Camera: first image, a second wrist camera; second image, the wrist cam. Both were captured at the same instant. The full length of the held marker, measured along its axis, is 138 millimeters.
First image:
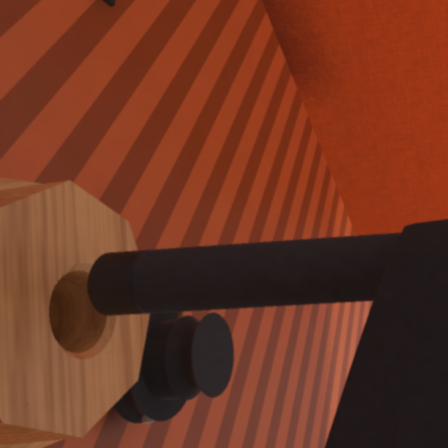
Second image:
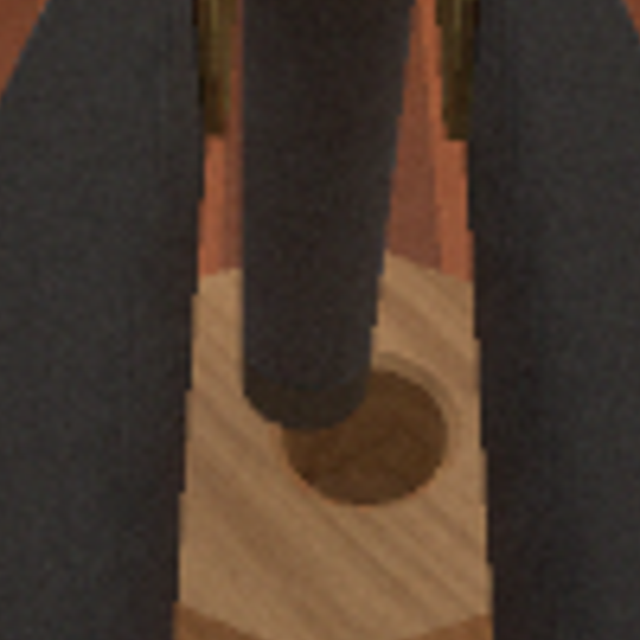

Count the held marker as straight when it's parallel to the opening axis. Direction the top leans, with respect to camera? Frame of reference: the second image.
Toward the camera.
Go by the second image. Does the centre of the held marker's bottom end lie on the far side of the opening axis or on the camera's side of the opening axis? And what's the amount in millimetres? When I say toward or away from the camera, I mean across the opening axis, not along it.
far side, 1.2 mm
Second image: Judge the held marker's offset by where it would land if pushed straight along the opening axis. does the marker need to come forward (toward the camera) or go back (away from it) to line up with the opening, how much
forward, 1.2 mm
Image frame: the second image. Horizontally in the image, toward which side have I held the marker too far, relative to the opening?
The left.
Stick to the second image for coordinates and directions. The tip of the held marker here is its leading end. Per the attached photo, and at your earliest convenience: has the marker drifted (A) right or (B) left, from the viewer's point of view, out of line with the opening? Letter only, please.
B
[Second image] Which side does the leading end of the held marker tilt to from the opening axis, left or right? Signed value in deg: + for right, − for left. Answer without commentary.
-2
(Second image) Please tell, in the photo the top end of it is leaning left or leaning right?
right
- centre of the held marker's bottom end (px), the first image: (106, 284)
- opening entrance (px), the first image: (85, 310)
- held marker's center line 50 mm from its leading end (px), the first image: (276, 273)
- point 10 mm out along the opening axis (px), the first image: (117, 306)
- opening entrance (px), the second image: (365, 427)
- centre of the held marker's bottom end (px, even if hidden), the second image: (304, 380)
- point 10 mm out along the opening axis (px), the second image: (366, 392)
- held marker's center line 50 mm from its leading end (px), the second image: (317, 162)
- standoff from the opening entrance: 11.2 mm
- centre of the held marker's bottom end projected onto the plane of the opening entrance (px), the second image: (305, 420)
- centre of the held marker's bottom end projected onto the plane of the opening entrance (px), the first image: (70, 288)
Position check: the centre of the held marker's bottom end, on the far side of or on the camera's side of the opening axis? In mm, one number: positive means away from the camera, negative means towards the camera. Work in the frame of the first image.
-5.4
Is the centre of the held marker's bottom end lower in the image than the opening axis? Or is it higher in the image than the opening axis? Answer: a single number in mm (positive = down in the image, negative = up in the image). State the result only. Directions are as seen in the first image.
-6.7
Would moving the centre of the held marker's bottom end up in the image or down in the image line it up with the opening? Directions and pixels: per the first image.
down
